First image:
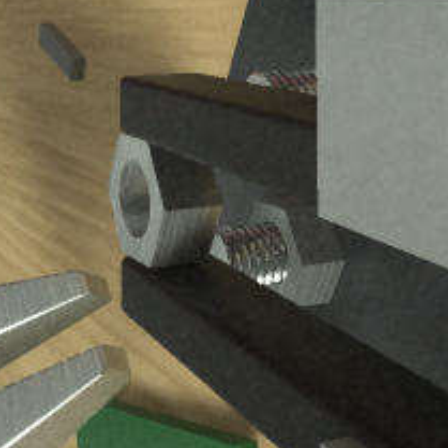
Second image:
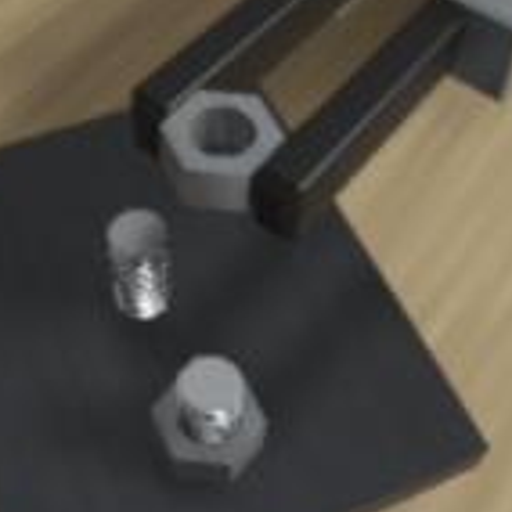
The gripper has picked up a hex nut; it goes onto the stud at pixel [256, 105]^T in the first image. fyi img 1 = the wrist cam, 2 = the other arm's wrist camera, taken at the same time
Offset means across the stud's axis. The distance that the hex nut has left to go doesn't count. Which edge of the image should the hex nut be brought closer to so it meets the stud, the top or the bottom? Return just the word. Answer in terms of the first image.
top

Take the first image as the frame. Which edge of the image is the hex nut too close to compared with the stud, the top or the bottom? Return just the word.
bottom

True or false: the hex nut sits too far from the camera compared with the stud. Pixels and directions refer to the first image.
False
